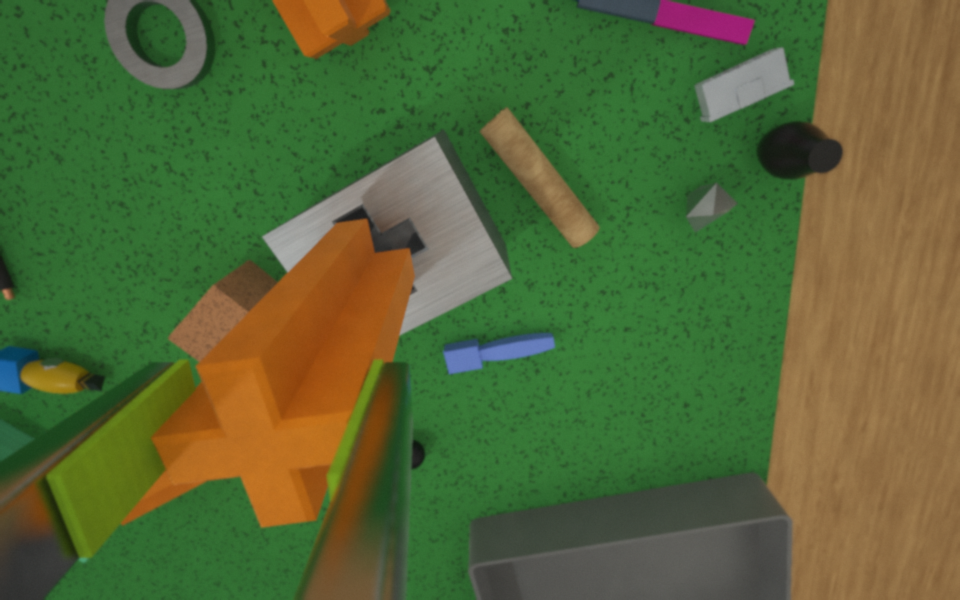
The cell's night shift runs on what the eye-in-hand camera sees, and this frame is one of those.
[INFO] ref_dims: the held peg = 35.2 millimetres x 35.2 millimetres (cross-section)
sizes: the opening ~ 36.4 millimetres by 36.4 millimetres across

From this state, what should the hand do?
Turn the held peg 20.7° counterclockwise, as seen from its back end. Move the held peg 0.0022 m right and 0.0008 m up in the image. Then slide it straight in.
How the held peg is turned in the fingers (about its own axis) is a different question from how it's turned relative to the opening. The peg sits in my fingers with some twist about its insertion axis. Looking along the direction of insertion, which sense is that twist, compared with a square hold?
Counterclockwise
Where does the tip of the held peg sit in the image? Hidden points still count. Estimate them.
[363, 268]
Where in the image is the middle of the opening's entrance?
[375, 257]
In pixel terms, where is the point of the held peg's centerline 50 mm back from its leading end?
[329, 328]
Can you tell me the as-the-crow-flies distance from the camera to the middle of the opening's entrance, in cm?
19.2 cm
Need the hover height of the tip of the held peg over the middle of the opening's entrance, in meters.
0.0106 m
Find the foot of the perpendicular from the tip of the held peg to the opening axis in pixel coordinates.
[370, 266]
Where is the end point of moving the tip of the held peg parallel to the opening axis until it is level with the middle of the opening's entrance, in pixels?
[370, 259]
